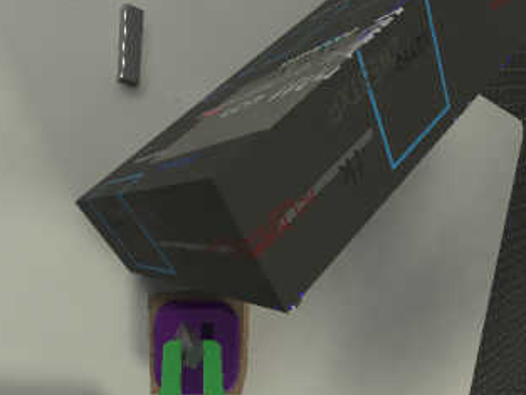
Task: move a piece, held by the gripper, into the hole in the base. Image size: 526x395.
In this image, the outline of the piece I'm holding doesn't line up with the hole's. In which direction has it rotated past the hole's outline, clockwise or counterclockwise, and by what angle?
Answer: Clockwise, 29°.

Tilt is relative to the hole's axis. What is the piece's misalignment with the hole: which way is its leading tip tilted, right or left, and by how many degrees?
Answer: Left, 9 degrees

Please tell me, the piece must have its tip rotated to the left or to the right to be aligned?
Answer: To the right.

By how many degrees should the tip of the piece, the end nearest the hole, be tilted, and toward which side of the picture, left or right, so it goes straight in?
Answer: 9° to the right

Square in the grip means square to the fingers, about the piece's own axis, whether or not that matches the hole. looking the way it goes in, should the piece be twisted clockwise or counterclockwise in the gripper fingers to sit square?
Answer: counterclockwise

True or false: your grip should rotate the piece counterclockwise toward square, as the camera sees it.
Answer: True

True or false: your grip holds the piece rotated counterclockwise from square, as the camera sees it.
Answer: False

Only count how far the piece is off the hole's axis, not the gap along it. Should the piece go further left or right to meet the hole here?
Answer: right

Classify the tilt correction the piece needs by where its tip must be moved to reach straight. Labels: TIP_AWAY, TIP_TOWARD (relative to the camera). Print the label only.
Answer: TIP_AWAY

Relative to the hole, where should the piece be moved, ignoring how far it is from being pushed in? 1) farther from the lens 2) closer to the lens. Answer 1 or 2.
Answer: 1

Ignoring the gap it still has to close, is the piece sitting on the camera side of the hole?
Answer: Yes

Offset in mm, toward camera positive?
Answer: 3.3 mm
